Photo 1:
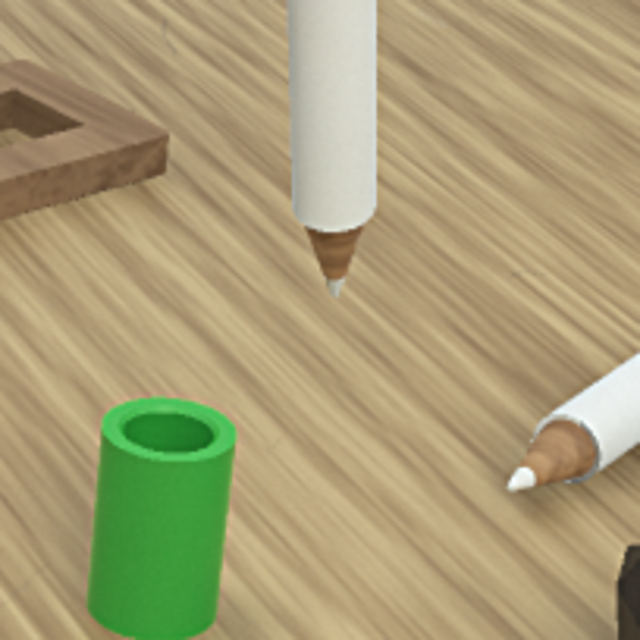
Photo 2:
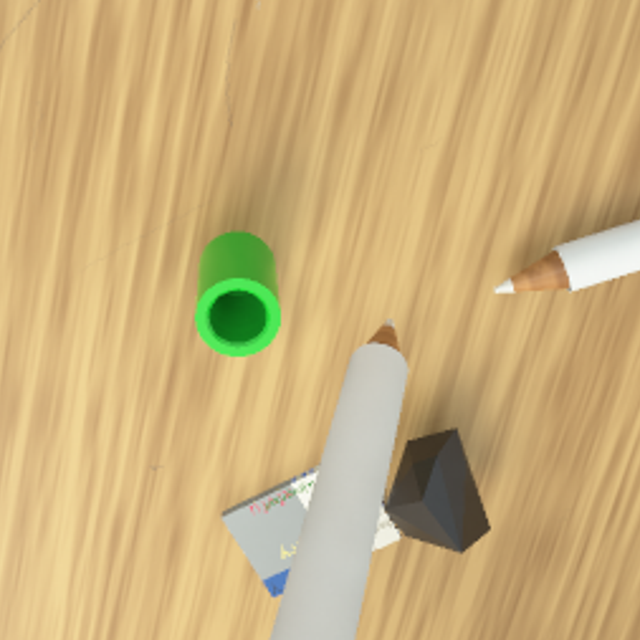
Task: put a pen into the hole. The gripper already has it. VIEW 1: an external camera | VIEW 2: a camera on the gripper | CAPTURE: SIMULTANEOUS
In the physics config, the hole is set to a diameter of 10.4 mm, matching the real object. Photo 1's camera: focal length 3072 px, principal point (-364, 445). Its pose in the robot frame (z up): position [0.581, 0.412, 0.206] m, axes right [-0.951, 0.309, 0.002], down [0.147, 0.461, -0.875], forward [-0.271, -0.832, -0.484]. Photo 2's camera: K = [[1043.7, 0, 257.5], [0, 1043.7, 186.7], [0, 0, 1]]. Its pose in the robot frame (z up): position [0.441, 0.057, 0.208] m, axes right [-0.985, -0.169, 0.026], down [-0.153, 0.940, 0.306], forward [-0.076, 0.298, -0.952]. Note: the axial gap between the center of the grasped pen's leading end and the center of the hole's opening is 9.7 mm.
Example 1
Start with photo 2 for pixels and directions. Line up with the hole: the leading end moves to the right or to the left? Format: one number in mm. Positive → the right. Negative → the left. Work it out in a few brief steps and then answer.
Leading end at (390, 320), hole at (238, 318)
Gap along the axis ≈ 9.7 mm
Pushed straight in, it lands at (382, 297)
Its miss has a component of 145.3 px to the right
Scale that way ≈ 5.58 px/mm
Offset = 145.3 / 5.58 = 26.0 mm
Answer: -26.0
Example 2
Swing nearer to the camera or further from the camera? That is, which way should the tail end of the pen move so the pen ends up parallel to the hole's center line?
Nearer
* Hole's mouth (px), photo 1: (168, 428)
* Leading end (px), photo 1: (335, 294)
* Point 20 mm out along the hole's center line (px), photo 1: (184, 271)
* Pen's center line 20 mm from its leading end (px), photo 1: (333, 163)
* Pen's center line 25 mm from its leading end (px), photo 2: (367, 411)
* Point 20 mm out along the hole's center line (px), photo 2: (239, 371)
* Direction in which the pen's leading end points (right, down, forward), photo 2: [0.24, -0.43, 0.87]
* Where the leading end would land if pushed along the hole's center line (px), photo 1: (325, 367)
